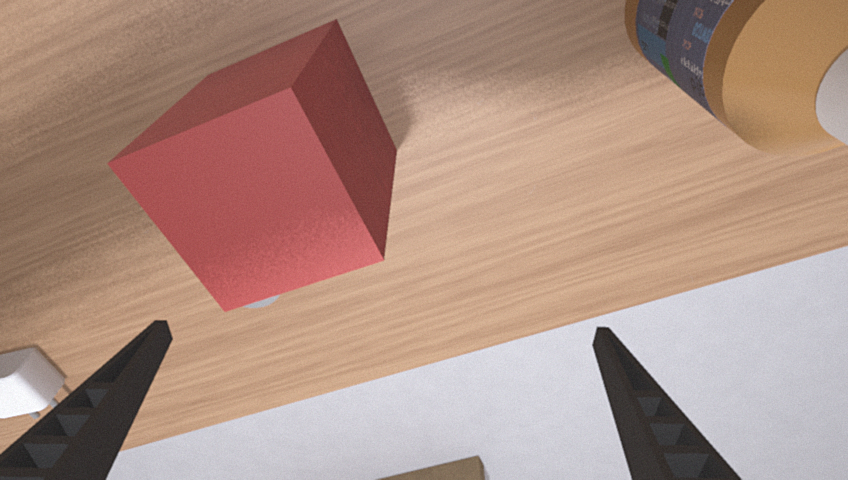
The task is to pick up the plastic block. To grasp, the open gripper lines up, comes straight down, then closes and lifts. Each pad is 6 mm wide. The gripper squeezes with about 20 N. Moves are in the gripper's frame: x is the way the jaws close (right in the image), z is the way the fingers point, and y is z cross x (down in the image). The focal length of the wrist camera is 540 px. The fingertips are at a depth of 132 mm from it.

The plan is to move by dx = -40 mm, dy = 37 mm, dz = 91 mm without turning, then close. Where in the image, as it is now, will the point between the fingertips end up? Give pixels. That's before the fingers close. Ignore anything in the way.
(306, 247)

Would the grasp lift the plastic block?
No
